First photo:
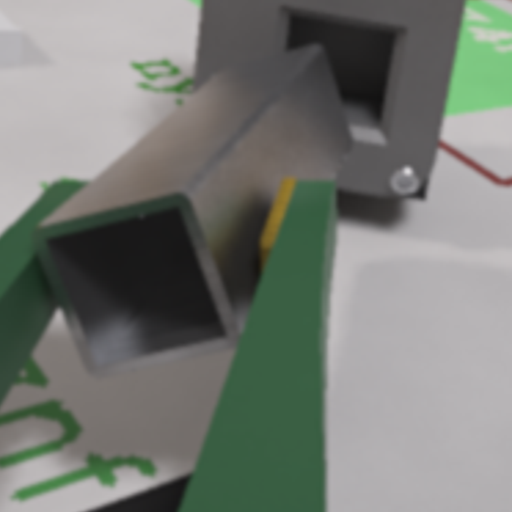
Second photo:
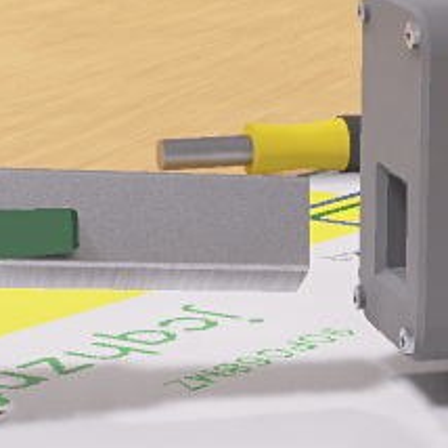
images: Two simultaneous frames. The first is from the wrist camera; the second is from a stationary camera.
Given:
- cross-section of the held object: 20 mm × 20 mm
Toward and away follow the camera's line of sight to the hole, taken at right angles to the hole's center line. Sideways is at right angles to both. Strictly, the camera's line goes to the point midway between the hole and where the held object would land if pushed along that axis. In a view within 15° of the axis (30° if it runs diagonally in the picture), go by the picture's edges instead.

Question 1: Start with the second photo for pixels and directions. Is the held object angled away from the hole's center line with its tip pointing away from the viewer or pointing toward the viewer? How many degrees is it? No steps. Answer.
toward, 5°
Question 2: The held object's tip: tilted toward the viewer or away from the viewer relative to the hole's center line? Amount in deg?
toward, 5°
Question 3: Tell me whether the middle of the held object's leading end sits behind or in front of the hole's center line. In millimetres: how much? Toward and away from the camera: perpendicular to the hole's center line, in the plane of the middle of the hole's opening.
behind, 6.8 mm
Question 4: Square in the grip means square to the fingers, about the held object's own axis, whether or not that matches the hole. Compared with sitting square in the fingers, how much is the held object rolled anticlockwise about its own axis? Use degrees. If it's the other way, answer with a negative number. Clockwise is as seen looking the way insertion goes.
16
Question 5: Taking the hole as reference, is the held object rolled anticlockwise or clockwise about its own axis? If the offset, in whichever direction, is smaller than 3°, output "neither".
anticlockwise
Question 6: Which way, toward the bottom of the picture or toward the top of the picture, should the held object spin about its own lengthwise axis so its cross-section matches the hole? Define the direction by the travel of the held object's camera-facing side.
down
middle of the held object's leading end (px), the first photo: (286, 108)
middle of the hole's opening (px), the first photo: (334, 76)
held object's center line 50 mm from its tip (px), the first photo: (197, 215)
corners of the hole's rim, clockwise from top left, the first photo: (288, 16), (396, 35), (379, 134), (275, 116)
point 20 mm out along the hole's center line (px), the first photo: (322, 114)
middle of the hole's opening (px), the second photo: (390, 230)
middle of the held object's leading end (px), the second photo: (302, 234)
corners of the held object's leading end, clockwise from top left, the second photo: (310, 174), (309, 270), (295, 293), (296, 201)
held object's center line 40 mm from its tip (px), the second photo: (100, 230)
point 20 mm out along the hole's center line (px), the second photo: (293, 235)
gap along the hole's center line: 16.6 mm
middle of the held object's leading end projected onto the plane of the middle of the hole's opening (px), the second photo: (382, 230)
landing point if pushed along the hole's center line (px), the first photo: (299, 77)
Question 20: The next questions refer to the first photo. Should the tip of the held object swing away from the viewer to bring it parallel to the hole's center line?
no
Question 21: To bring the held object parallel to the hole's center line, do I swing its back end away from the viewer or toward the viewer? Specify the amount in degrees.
away, 2°
